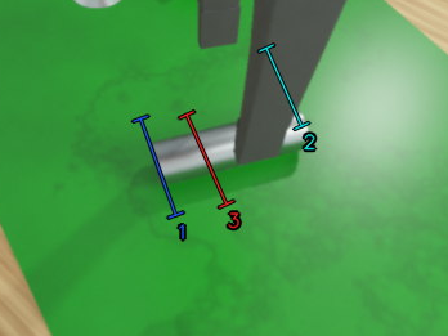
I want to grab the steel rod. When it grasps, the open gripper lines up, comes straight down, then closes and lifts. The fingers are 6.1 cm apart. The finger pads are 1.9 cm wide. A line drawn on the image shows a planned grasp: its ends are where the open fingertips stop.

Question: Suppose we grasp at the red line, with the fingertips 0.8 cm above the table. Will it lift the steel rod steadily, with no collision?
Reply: Yes.
